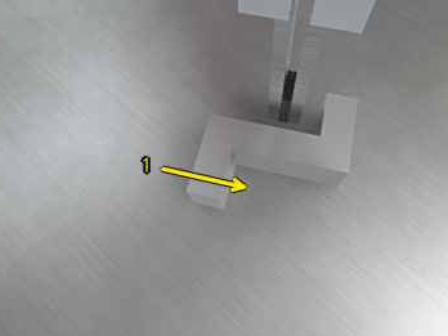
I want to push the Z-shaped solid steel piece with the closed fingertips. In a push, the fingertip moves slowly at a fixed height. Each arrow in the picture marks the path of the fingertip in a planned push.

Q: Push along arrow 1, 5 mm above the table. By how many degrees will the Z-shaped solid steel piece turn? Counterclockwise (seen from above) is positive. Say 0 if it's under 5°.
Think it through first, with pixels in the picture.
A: The push goes from [163, 169] to [243, 187].
In the picture, it goes mostly right.
The center of mass is at [275, 151].
The push's line passes below the center of mass.
Pushing right, below the center of mass, turns it counterclockwise.
Answer: 13
